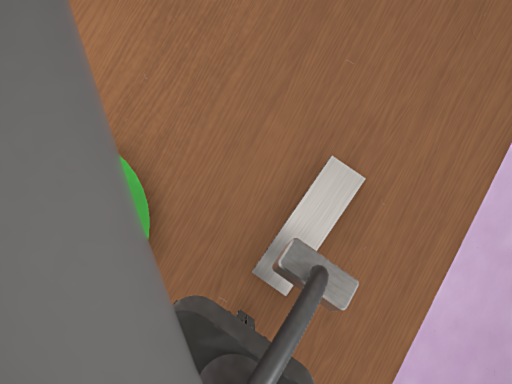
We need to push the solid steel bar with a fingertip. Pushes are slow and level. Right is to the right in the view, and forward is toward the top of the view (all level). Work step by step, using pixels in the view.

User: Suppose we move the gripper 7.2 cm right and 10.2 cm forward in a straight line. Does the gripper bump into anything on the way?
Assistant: Path of the gripper's tip: (242, 320) to (307, 226)
Height above the table: 0.6 cm to 0.6 cm
After 4.3 cm, a finger hits the solid steel bar at (270, 282).
Answer: Yes.
